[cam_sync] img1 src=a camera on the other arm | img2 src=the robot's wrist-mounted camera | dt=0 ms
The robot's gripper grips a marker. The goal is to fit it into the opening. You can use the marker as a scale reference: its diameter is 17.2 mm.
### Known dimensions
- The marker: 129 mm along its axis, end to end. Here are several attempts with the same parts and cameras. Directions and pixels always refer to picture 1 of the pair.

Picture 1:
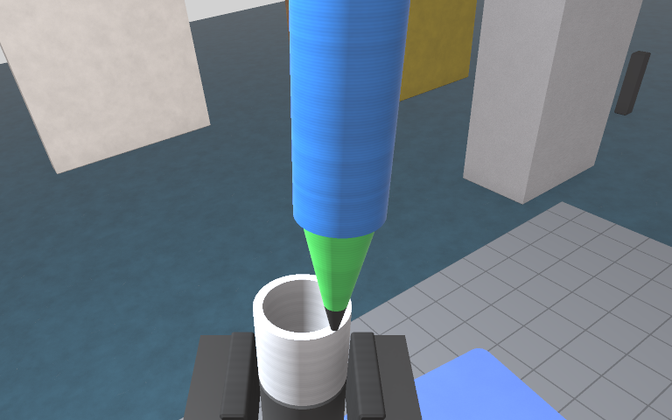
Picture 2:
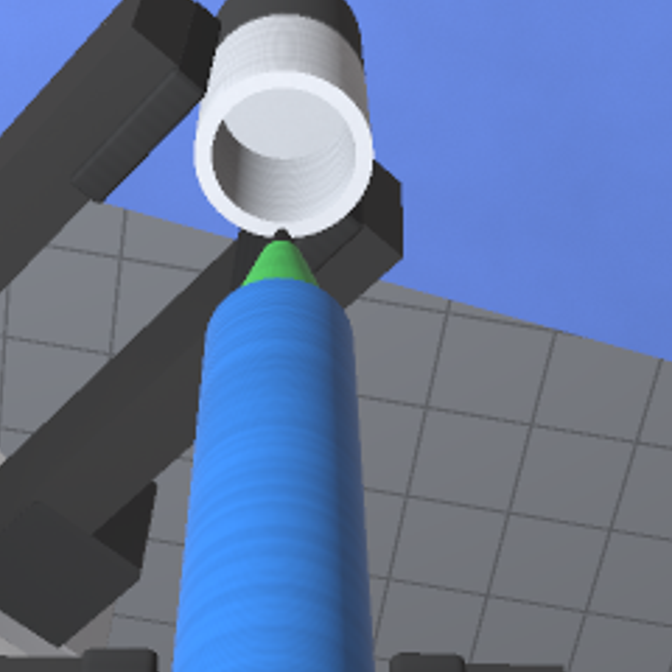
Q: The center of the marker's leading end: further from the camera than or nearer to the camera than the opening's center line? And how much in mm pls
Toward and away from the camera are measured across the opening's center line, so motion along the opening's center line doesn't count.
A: 7.9 mm nearer

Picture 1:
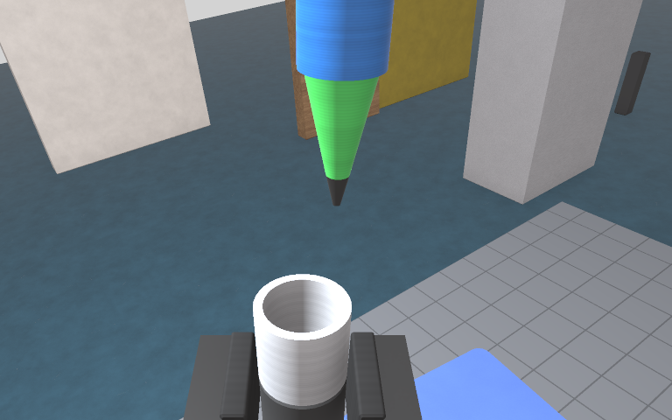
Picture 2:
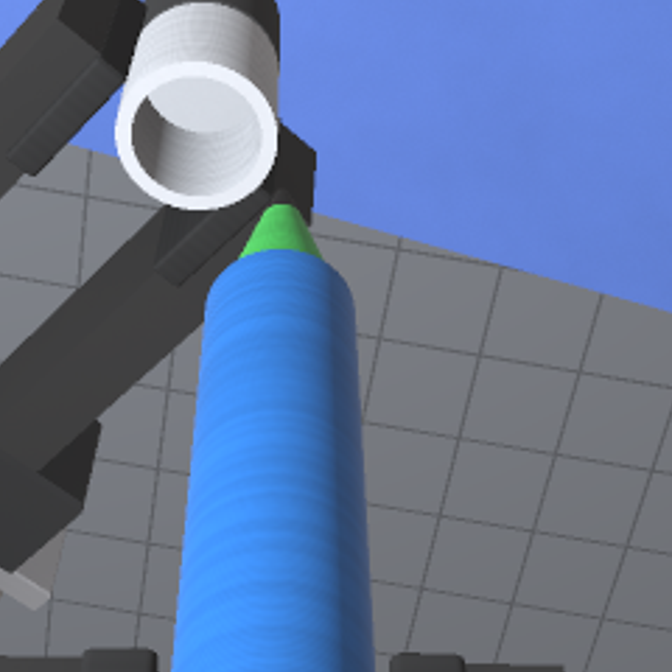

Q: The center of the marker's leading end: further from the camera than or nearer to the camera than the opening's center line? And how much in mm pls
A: 10.1 mm further

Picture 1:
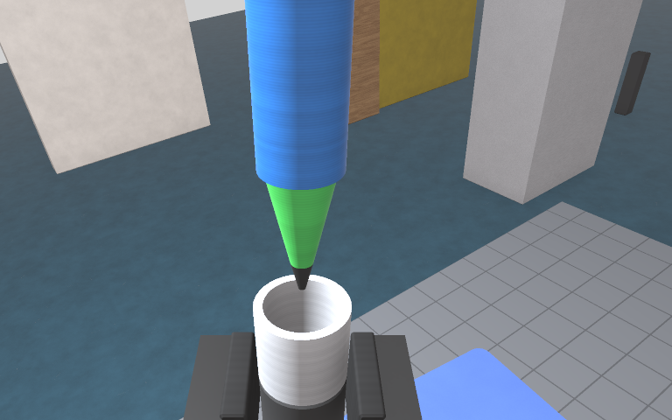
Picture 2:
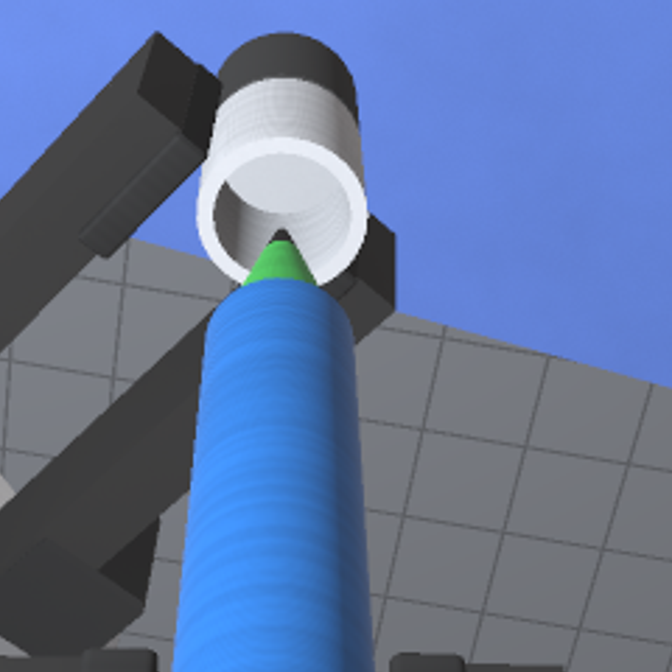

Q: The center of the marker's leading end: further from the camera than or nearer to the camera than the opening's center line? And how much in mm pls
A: 0.0 mm
